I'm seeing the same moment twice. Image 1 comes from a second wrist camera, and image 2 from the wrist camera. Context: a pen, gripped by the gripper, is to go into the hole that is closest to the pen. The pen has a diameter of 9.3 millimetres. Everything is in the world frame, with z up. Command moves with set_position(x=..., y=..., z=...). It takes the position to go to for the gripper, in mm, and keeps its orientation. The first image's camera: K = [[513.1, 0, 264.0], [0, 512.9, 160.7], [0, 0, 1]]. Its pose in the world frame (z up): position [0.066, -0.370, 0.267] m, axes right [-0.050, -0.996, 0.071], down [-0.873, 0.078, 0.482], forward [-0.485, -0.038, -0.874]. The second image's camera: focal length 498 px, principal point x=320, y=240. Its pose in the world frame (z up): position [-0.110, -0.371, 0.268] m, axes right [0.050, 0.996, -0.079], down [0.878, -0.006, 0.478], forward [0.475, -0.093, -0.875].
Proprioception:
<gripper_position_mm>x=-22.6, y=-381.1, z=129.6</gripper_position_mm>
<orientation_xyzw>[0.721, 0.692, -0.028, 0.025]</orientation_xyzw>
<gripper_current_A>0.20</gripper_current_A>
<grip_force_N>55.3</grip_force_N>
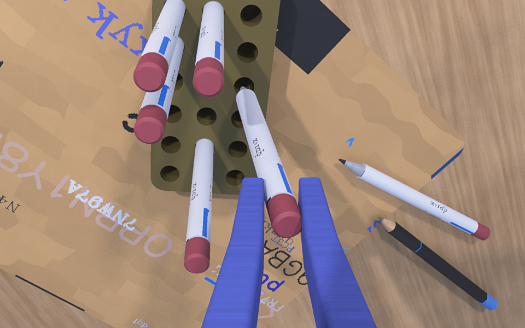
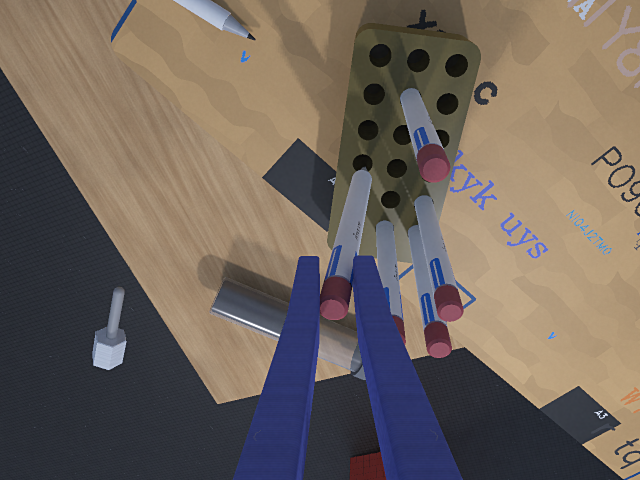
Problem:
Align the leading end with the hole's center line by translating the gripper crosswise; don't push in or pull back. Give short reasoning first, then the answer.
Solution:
Now at x=-22.6, y=-381.1, z=129.6
Move by x=-1.0, y=-1.0, z=0.0
x: -22.6 - 1.0 = -23.6
y: -381.1 - 1.0 = -382.1
z: 129.6 + 0.0 = 129.6
Answer: set_position(x=-23.6, y=-382.1, z=129.6)
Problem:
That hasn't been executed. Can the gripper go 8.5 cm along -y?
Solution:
set_position(x=-22.6, y=-466.1, z=129.6)
